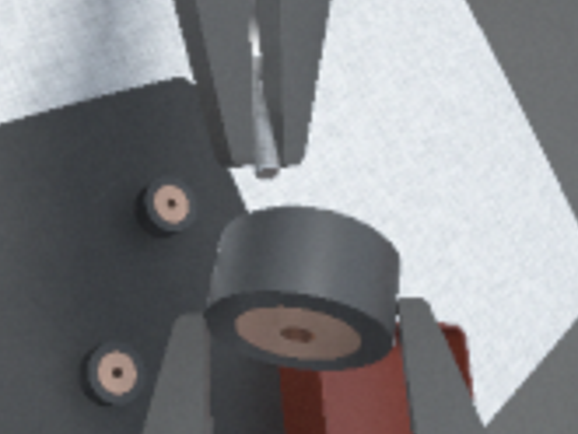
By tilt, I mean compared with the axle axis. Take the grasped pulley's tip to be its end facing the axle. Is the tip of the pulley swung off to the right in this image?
Yes.

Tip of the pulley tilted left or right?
Right

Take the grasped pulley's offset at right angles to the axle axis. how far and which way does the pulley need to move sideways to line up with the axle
4.0 mm left

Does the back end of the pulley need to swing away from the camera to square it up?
No

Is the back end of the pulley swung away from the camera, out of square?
Yes

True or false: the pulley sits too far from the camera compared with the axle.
True

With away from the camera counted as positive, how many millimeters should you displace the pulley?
-4.4 mm
